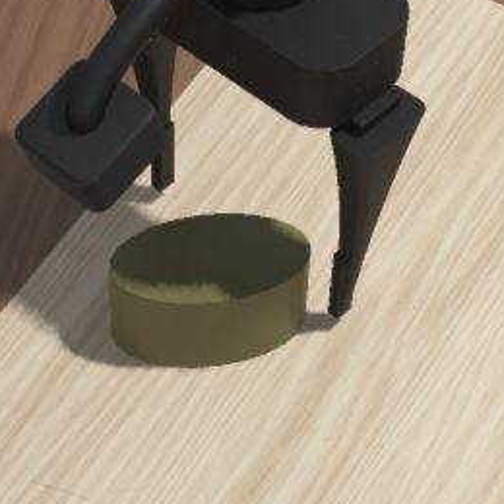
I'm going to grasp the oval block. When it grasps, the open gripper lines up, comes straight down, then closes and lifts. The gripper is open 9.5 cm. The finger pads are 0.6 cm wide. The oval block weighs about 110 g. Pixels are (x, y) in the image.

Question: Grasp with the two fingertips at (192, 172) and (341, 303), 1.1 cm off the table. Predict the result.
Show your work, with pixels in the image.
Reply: Way in: clear.
Between the pads: nothing. They close 0.2 cm to the side of it.
Answer: The fingers miss it, and close on air.
